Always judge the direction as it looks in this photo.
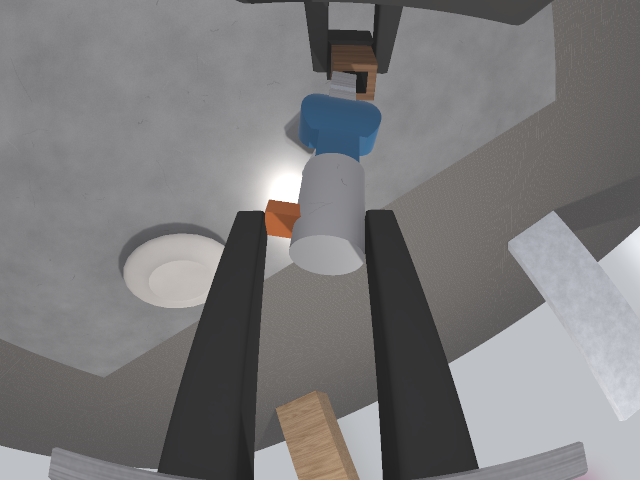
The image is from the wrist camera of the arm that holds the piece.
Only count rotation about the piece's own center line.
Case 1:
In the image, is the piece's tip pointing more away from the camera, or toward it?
Away
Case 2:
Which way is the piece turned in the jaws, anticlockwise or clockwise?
Clockwise
